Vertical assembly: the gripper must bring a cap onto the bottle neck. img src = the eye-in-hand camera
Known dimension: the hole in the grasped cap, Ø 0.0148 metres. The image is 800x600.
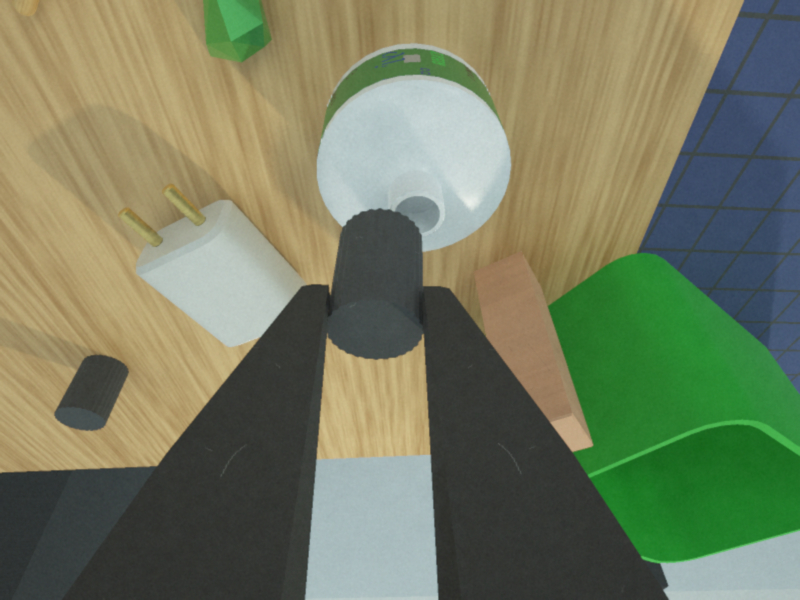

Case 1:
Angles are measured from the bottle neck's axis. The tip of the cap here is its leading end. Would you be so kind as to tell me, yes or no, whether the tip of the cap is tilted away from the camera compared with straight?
No

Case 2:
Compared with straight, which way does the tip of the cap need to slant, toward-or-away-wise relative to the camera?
Away from the camera

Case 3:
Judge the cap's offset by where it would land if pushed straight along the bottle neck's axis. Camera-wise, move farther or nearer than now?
Nearer

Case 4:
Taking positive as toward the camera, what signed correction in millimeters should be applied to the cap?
+2 mm

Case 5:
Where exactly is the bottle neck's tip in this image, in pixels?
[417, 215]

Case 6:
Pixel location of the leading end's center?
[381, 241]

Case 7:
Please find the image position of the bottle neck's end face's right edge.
[445, 214]

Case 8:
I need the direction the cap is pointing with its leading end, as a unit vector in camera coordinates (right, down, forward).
[0.02, -0.75, 0.67]

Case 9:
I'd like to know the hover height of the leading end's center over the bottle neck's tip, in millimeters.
7 mm

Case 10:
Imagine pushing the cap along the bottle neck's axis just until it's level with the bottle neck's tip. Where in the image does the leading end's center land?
[381, 224]

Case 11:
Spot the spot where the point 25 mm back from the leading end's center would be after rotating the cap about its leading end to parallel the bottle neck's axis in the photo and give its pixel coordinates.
[381, 316]
